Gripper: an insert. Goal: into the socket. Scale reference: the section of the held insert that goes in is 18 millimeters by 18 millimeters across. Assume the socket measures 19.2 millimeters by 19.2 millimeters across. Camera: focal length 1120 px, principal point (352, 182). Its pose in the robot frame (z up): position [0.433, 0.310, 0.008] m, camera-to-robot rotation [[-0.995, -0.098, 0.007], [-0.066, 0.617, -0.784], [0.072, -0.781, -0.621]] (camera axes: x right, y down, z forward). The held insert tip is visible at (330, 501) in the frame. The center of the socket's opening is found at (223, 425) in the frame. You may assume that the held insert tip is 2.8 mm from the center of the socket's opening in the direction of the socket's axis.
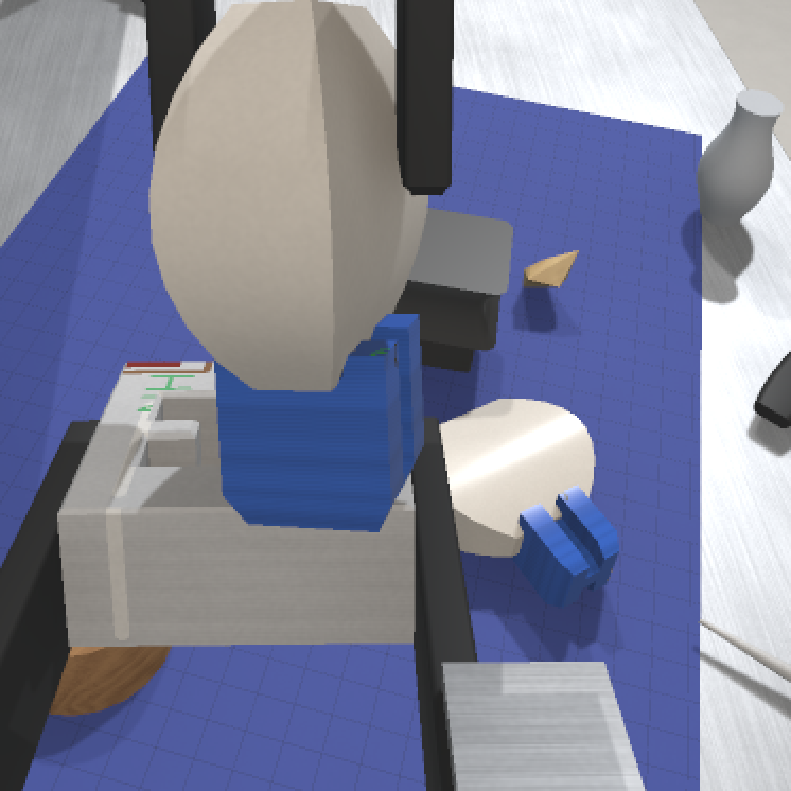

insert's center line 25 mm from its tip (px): (318, 278)
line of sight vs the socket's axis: 62 degrees
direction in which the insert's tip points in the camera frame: [0.05, 0.99, 0.11]
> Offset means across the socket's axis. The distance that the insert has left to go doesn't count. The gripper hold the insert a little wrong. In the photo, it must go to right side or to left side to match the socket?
Left side
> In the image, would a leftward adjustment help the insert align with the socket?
Yes
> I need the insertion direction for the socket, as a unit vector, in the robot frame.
[-0.10, 0.38, -0.92]
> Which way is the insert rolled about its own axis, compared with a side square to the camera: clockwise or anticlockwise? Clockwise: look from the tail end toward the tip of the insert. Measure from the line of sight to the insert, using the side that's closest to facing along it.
clockwise
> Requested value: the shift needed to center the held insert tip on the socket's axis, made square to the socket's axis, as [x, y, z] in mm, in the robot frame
[15.1, -20.4, -10.2]
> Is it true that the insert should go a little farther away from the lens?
Yes
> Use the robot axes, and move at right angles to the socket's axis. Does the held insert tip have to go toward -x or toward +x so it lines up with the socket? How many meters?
0.0151 m +x
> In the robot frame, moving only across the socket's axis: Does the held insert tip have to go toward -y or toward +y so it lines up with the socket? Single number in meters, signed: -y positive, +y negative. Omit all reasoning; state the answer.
0.0204
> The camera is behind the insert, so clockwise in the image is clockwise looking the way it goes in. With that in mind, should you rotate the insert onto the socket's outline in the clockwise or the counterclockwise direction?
Rotate it in the counterclockwise direction.
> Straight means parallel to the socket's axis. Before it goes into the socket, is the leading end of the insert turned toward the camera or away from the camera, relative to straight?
toward
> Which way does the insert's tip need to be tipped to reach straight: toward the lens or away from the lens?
Away from the lens, by 9°.
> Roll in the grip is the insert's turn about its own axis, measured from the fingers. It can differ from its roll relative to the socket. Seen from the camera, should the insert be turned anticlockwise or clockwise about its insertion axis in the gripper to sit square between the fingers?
Anticlockwise
